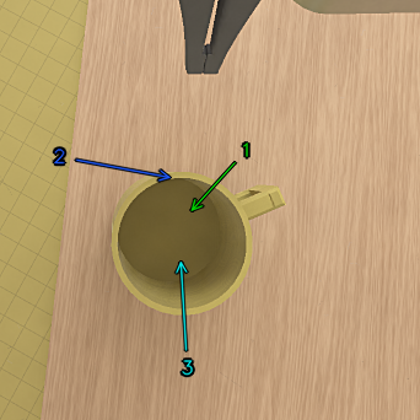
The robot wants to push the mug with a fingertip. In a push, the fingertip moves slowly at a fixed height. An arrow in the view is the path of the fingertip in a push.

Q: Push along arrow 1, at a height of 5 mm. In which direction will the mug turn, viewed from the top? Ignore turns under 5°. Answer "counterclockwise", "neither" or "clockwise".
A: neither
